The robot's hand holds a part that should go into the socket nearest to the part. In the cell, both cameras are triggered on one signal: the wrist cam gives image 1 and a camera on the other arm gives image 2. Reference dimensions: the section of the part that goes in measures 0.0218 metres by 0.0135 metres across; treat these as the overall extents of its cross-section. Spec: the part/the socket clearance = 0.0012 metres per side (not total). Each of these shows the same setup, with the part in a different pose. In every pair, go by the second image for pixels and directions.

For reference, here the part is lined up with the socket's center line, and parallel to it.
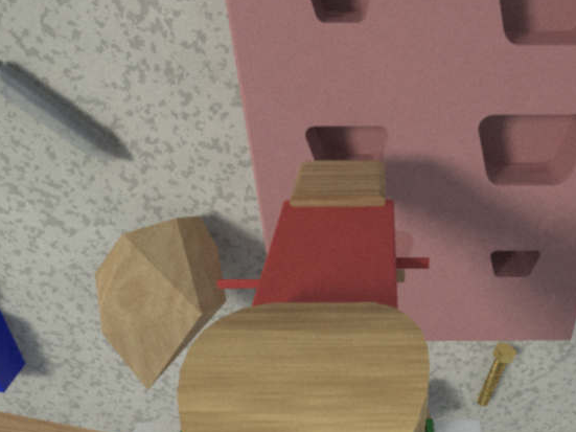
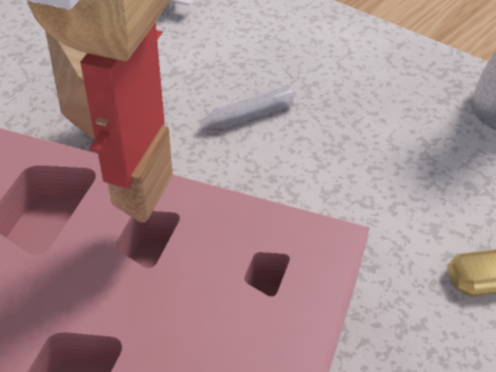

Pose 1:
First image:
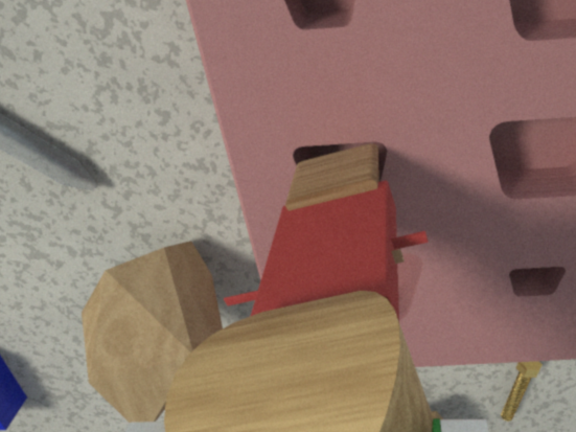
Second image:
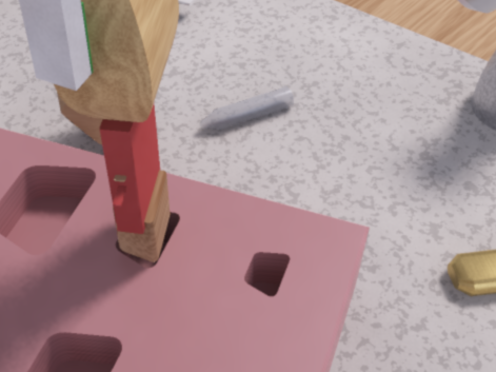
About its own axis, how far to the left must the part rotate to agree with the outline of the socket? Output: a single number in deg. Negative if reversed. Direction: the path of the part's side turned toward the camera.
+12.0

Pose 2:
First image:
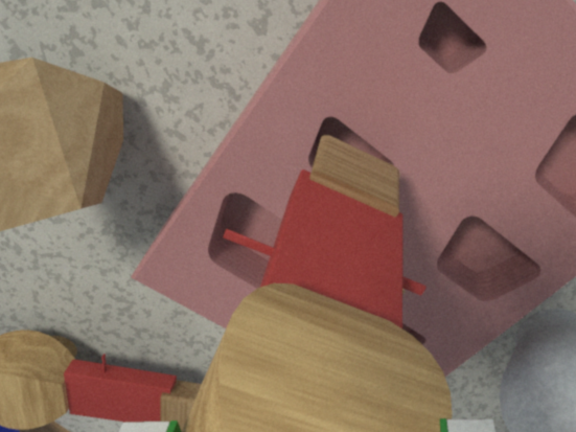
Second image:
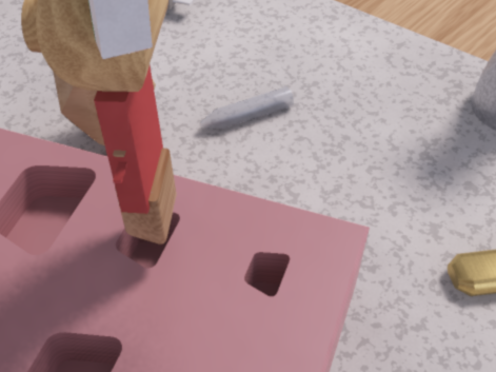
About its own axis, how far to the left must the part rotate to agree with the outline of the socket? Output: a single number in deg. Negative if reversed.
+13.3

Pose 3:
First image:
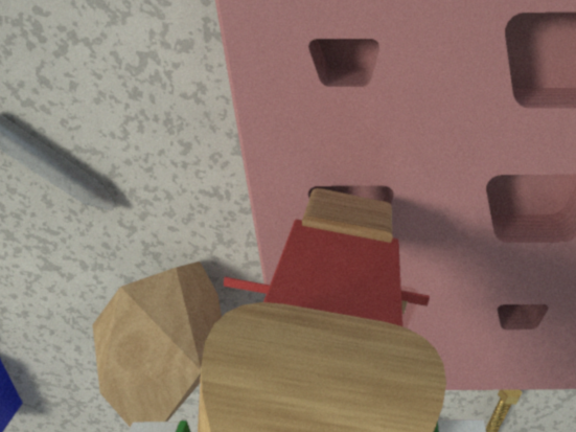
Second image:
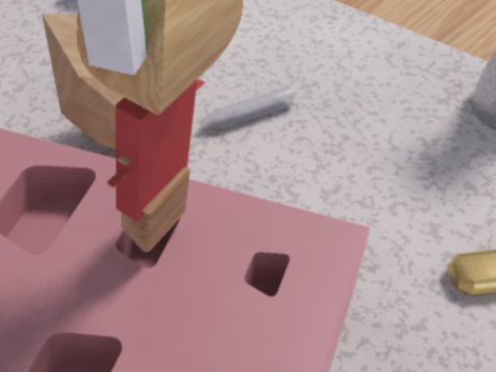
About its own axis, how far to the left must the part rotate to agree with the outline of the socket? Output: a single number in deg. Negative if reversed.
-12.2

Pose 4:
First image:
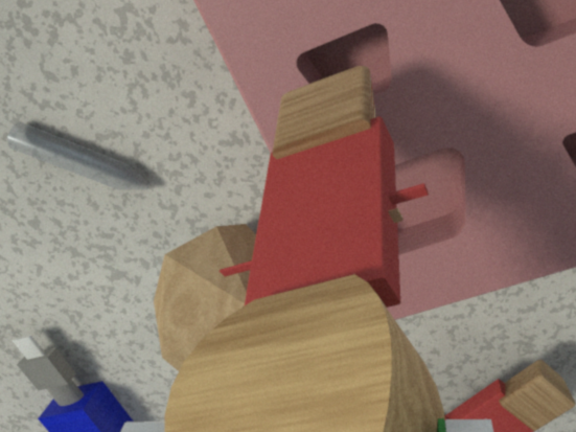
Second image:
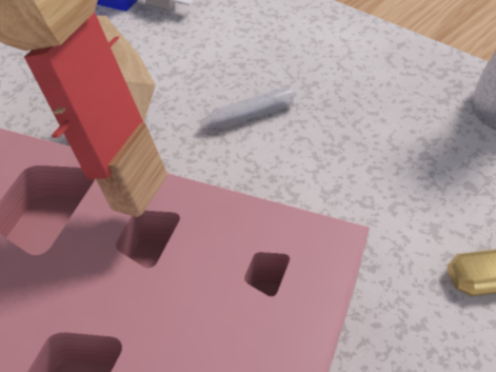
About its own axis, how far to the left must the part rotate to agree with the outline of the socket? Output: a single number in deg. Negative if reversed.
+0.2
